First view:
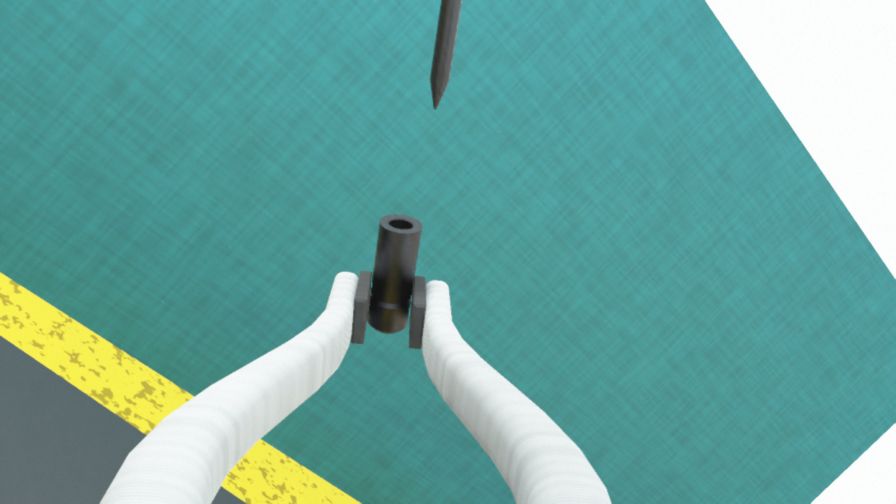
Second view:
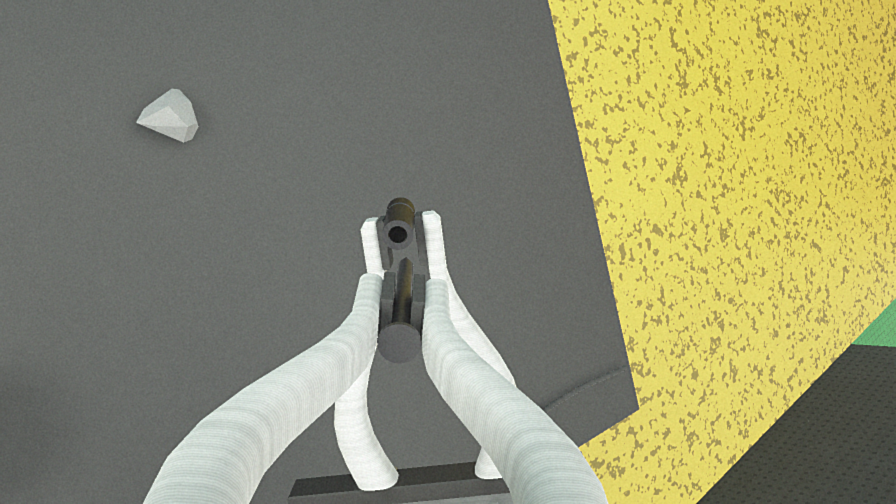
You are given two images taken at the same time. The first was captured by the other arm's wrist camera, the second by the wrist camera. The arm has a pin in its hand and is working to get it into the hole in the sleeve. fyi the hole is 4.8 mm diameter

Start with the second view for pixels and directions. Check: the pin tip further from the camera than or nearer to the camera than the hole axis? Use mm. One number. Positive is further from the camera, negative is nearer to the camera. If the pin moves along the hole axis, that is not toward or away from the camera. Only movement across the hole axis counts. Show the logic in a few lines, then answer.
The second view: leading end at x=406, y=257, hole at x=397, y=235
The first view: leading end at x=434, y=109, hole at x=401, y=223
Let g be the gap along the axis, d the offset away from the second view's camera, and s the offset to the right in the second view
s ≈ 2.7 mm
In the second view it looks 5.1 mm out along the axis: 0.32 g + 0.95 d - 0.02 s = 5.1
In the first view it looks 21.6 mm out along the axis: 0.91 g - 0.41 d - 0.09 s = 21.6
Solving: g = 23.0 mm, d = -2.3 mm
Answer: -2.3
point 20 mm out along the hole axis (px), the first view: x=415, y=125
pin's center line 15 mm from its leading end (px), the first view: x=447, y=24
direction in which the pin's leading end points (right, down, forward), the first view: [-0.16, 0.88, 0.45]
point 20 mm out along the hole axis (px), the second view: x=394, y=261
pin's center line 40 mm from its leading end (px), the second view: x=399, y=334
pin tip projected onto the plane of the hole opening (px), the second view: x=408, y=227
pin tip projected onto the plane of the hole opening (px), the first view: x=417, y=222
